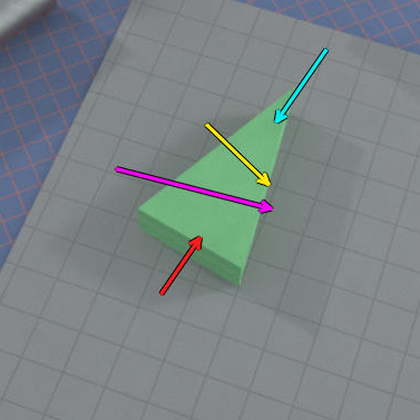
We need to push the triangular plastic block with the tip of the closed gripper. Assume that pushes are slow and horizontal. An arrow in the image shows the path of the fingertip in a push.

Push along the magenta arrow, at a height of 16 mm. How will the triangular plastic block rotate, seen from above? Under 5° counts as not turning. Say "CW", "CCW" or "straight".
CCW
